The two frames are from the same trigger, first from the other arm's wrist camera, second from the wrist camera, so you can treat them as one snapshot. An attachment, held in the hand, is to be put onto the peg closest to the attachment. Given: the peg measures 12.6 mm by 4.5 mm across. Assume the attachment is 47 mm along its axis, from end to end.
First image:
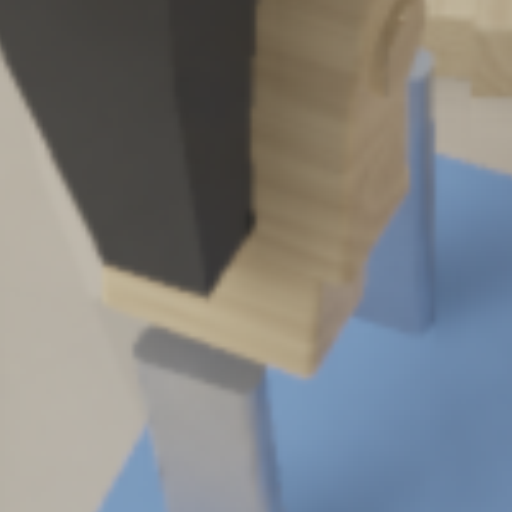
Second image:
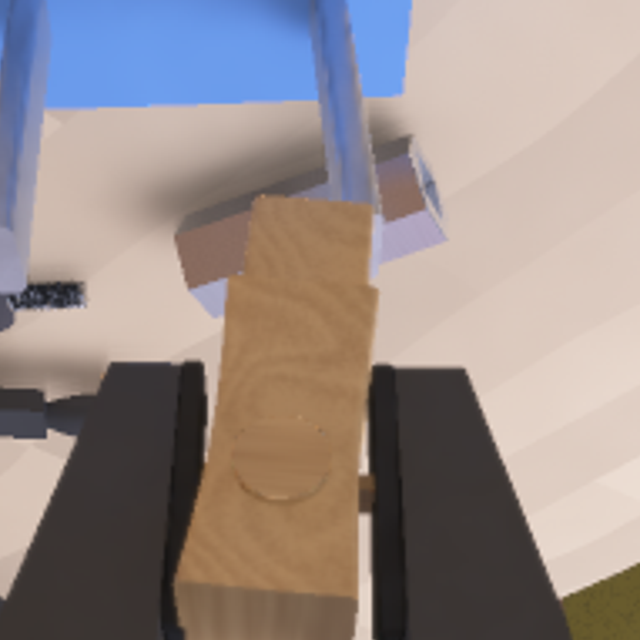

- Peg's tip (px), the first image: (199, 358)
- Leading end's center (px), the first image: (234, 299)
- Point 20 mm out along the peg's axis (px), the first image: (175, 218)
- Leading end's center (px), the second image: (311, 261)
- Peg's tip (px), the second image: (361, 248)
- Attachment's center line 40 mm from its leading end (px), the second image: (274, 583)
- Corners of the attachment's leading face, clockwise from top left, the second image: (254, 192), (374, 201), (364, 322), (255, 313)
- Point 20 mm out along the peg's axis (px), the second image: (383, 397)
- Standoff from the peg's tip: 2.2 mm
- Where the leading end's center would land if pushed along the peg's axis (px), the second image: (310, 246)
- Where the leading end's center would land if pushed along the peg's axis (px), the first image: (236, 313)

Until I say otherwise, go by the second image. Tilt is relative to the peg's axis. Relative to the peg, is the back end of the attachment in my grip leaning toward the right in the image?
No

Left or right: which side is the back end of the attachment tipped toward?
Left

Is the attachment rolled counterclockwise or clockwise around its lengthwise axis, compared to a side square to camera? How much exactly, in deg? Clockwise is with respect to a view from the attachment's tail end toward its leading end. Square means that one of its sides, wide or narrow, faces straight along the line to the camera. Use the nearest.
Counterclockwise, 3°

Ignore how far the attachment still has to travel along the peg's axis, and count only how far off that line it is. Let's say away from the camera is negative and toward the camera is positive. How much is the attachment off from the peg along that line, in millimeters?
+1.7 mm

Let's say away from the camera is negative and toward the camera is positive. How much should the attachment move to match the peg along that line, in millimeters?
-1.7 mm

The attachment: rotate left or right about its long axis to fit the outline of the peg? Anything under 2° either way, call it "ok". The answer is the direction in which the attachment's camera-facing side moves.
ok

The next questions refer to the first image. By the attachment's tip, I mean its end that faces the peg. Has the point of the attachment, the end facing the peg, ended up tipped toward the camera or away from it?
Toward the camera

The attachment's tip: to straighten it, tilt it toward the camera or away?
Away, by 7°.

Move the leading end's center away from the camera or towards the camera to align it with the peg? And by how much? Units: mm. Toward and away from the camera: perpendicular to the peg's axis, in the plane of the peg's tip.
Towards, 4.5 mm

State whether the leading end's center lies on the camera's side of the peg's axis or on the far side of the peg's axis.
Far side
